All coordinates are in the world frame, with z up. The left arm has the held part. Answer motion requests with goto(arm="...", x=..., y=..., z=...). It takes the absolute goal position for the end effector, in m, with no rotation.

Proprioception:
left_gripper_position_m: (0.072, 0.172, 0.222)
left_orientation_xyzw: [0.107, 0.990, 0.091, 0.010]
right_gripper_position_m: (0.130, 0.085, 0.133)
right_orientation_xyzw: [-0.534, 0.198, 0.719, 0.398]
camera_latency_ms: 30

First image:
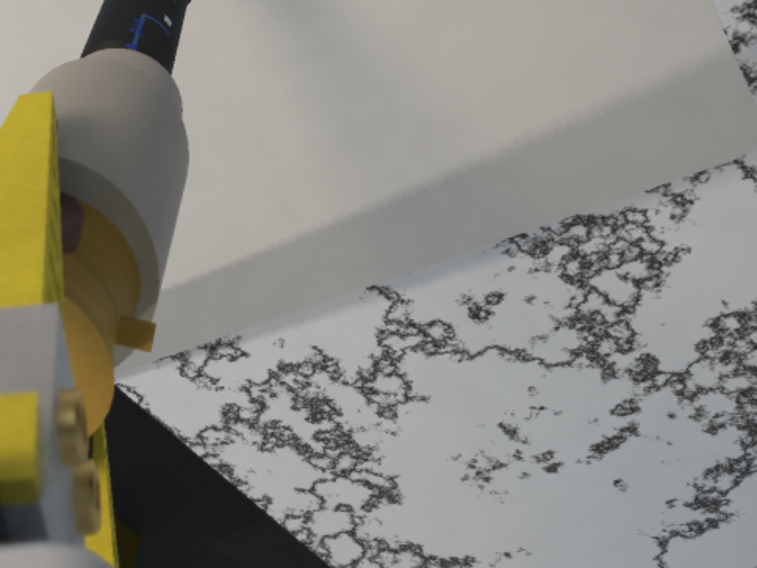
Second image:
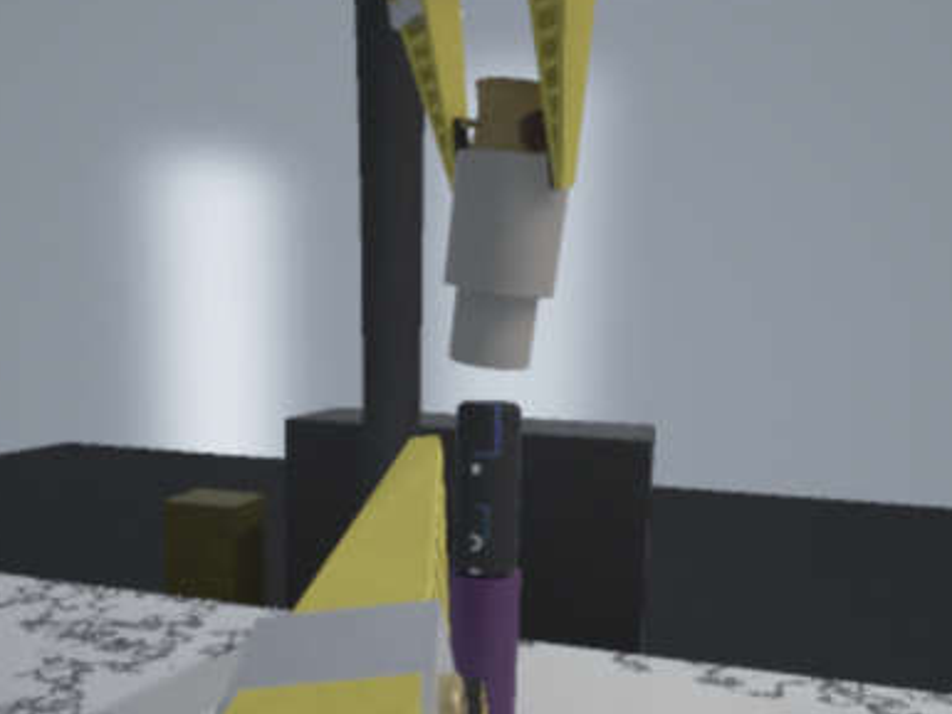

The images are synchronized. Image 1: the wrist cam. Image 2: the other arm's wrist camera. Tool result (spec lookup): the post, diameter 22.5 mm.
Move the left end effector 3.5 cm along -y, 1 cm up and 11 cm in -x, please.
goto(arm="left", x=-0.038, y=0.137, z=0.232)

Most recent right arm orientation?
[-0.534, 0.198, 0.719, 0.398]
